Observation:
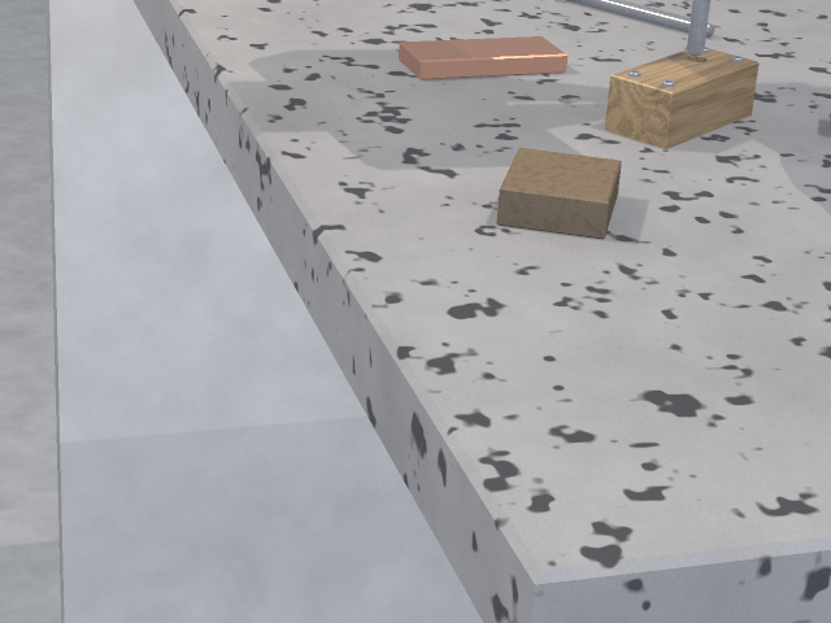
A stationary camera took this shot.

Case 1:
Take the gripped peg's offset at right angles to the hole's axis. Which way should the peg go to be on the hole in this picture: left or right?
right

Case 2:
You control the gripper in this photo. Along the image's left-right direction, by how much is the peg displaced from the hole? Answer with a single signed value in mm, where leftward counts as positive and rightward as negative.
+1.1 mm
